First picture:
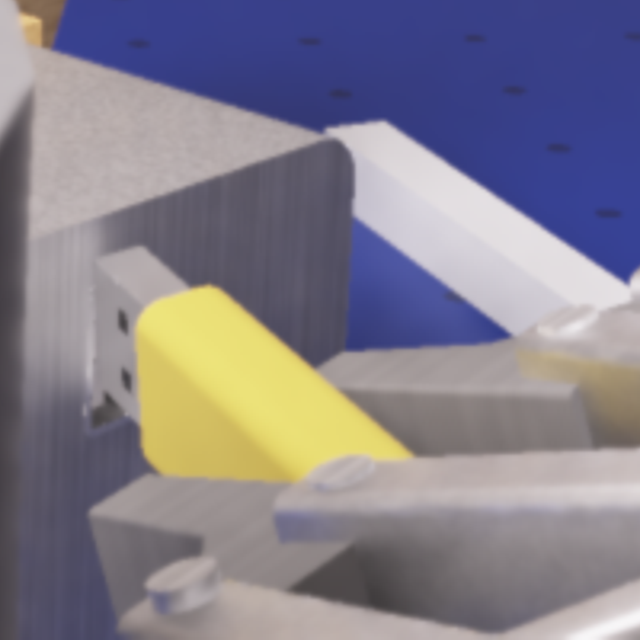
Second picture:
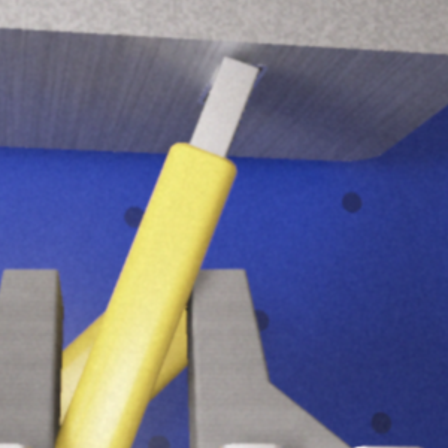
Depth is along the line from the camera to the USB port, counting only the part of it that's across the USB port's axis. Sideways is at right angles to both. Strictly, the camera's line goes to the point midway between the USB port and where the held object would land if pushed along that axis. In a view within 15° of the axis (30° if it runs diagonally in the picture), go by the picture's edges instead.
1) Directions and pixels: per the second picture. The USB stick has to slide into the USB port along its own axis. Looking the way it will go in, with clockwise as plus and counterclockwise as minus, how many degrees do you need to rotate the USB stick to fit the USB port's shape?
+8°

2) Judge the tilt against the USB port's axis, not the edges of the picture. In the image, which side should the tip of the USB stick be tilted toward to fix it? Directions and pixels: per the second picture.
Left

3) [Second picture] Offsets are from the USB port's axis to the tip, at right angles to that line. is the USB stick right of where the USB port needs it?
yes

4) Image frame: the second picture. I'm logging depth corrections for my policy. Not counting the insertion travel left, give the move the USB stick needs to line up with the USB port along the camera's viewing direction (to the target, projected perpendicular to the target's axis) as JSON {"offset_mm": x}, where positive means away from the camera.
{"offset_mm": 3.5}

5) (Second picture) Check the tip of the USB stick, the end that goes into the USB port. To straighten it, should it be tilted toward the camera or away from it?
Toward the camera
